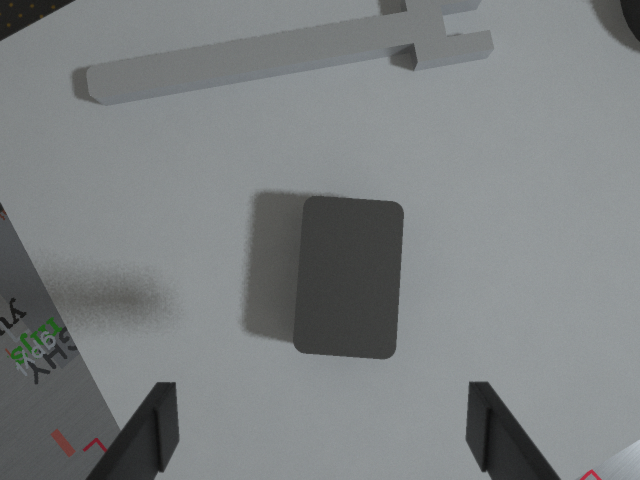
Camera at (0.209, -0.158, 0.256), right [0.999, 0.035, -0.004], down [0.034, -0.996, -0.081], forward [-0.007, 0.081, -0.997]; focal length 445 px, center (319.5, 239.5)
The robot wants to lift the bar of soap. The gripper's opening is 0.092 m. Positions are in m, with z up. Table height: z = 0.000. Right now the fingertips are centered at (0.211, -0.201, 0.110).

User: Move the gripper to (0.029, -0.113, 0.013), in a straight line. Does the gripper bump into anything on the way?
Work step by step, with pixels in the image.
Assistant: Path of the gripper's tip: (322, 411) to (1, 183)
Height above the table: 0.110 m to 0.013 m
Nothing is in the way.
Answer: No

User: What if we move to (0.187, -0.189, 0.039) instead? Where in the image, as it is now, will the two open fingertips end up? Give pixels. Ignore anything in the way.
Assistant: (178, 340) and (370, 339)

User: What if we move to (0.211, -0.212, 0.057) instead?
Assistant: (215, 401) and (426, 400)

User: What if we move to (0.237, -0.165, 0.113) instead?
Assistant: (264, 300) and (552, 299)

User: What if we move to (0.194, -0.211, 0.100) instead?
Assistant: (136, 432) and (407, 431)

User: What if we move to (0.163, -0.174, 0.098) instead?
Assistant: (58, 317) and (320, 316)

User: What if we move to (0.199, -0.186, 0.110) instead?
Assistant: (146, 363) and (432, 362)

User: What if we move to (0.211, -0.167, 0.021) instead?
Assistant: (236, 294) and (412, 293)

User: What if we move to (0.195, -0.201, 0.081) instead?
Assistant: (163, 386) and (402, 386)
